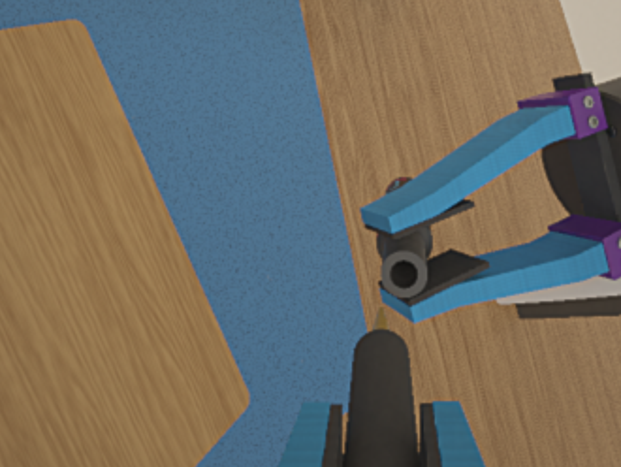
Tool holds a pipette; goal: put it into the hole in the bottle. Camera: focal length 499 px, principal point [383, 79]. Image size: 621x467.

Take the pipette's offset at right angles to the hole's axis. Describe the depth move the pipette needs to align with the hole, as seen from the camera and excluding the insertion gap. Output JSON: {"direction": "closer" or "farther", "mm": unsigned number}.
{"direction": "closer", "mm": 12}
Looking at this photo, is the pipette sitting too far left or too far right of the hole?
It's sitting too far left.
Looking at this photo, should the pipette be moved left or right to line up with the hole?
It should be moved right.
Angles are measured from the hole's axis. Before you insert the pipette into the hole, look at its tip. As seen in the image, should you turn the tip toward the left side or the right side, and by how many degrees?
The right side, 3 degrees
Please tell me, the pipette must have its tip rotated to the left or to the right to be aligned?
To the right.
